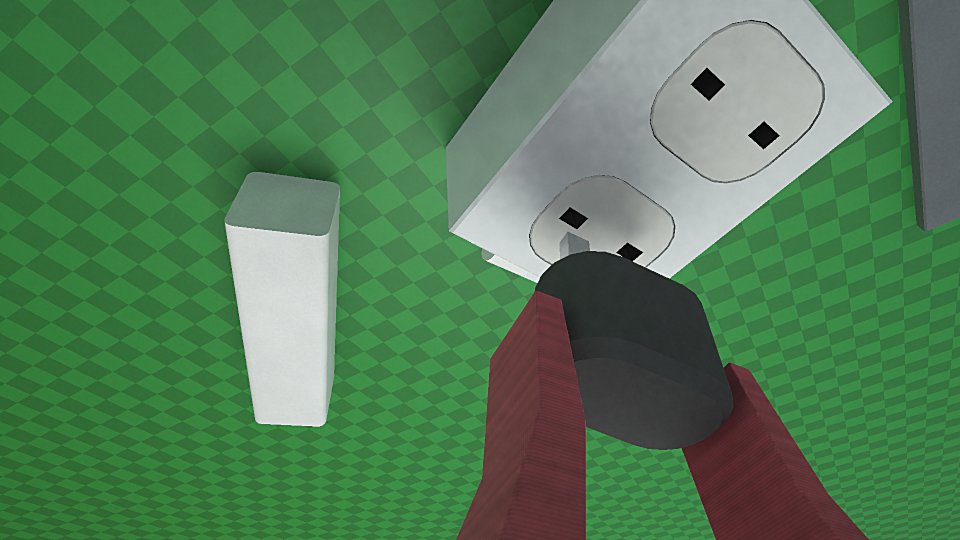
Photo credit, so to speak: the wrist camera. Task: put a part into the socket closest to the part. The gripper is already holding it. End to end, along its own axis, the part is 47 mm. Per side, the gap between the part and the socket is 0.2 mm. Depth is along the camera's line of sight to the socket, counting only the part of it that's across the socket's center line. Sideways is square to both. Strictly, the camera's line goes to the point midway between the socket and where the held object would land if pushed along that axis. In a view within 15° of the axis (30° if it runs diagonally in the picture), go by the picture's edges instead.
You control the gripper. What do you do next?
Tilt the part's back end 8 degrees right and 7 degrees away from the camera, pivoting on its tip. Twist it 11 degrees clockwise, as seen from its back end. Then slide it straight in.
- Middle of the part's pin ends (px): (610, 257)
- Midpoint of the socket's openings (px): (602, 236)
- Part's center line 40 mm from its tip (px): (628, 380)
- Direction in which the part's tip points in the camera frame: [0.11, -0.63, 0.77]
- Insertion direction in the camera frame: [-0.07, -0.67, 0.74]
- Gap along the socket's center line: 9 mm
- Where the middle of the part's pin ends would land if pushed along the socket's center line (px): (601, 235)
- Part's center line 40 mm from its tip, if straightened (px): (661, 386)
